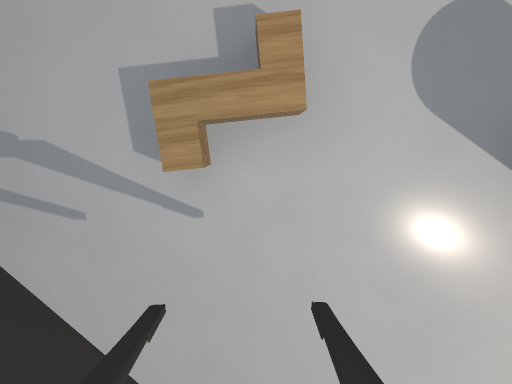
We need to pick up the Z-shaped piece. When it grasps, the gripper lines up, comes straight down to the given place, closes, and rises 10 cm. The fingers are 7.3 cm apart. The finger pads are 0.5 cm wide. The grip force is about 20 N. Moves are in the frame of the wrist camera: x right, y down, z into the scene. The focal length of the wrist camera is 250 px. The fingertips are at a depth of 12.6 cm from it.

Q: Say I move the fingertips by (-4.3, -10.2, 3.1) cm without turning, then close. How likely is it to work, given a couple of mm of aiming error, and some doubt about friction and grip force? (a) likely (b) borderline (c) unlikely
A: b

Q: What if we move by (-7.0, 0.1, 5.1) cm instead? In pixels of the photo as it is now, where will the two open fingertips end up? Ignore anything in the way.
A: (93, 276) and (196, 274)

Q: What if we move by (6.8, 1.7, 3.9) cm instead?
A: (290, 306) and (401, 304)
